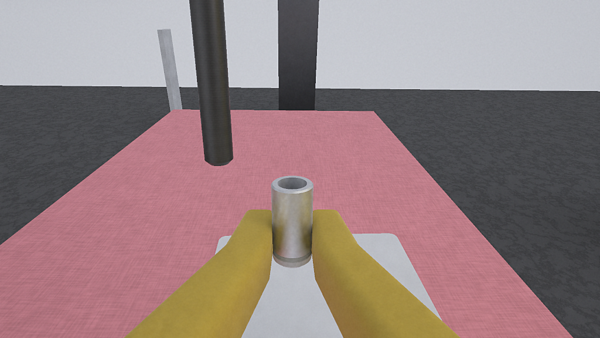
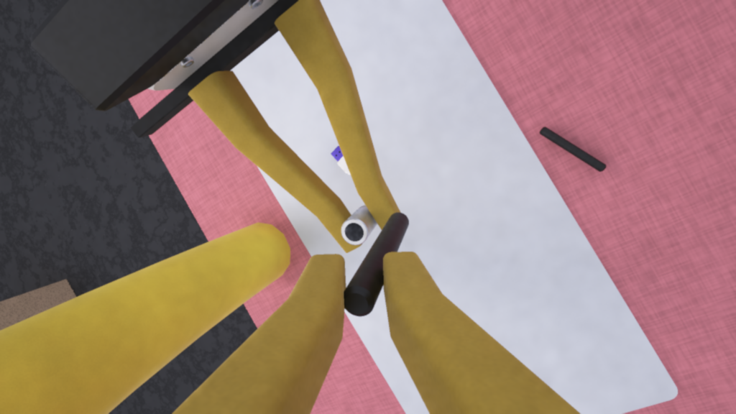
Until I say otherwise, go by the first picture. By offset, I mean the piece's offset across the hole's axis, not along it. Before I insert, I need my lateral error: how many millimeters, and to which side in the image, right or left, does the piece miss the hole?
18.9 mm, left

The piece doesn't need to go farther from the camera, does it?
No, it doesn't.

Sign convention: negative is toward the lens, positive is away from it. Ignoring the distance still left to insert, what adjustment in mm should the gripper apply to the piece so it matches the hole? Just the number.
-6.0
